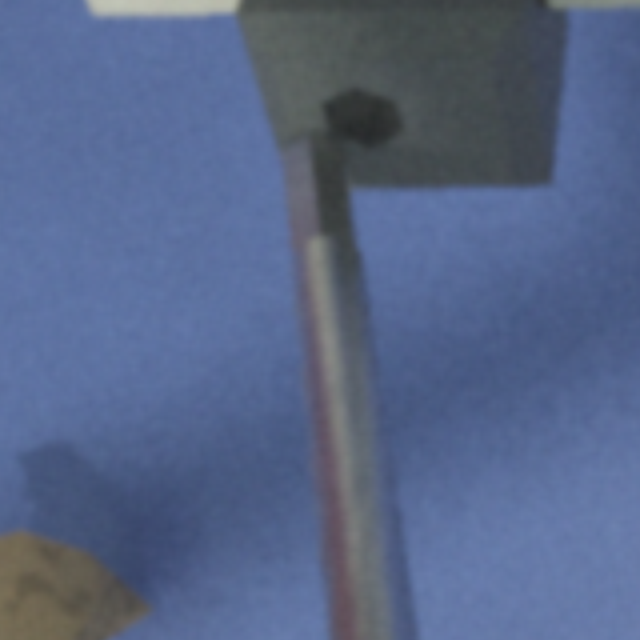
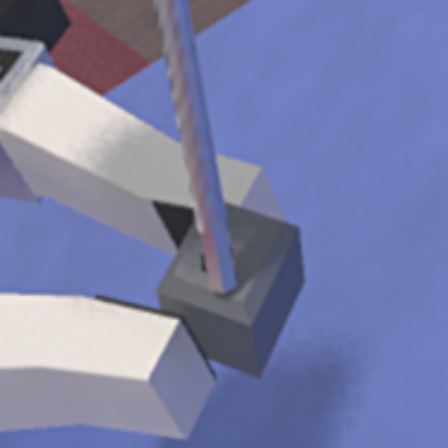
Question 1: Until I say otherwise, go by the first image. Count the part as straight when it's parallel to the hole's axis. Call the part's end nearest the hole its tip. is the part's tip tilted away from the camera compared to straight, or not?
yes

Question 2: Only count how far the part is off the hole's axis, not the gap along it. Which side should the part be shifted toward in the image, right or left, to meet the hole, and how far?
Right, 2.1 mm

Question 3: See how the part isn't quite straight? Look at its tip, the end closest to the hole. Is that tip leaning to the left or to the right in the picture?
Left

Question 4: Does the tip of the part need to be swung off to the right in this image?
Yes.

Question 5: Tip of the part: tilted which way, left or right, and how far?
10° to the left

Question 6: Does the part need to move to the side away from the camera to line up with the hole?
No
